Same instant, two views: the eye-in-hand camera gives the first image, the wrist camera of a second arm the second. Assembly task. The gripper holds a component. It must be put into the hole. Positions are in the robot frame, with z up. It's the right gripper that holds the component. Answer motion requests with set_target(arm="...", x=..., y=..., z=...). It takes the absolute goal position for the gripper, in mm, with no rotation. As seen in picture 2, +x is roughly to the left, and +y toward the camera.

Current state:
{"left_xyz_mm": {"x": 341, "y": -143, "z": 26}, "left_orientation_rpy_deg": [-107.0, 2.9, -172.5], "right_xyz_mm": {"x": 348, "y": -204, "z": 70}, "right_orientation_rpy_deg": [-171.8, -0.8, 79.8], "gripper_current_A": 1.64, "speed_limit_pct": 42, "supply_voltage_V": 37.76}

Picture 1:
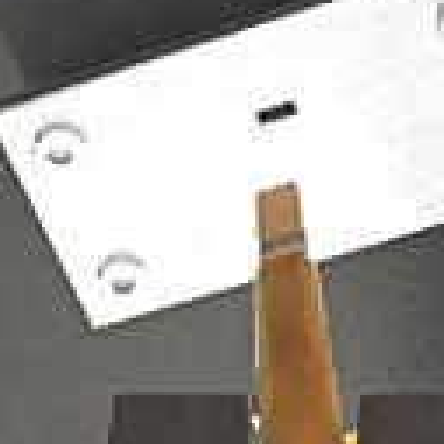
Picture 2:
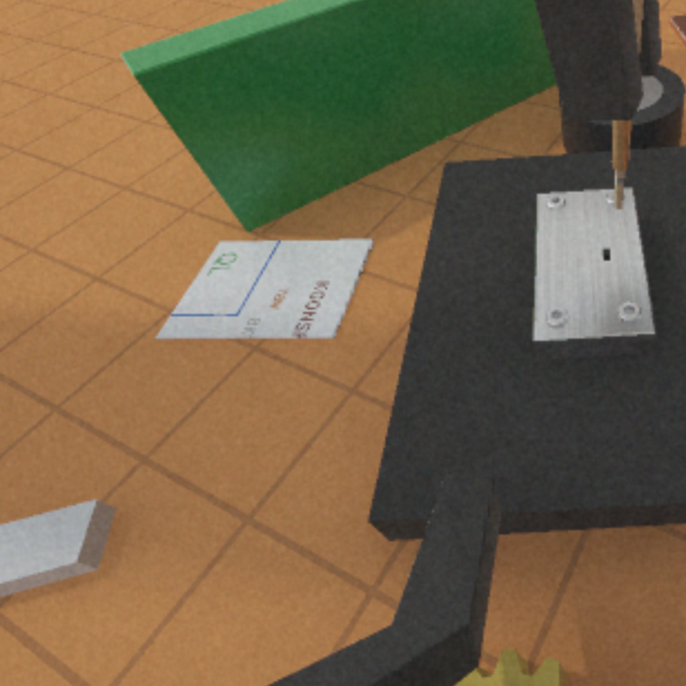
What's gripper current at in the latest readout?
1.64 A
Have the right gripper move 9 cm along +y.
set_target(arm="right", x=348, y=-114, z=70)
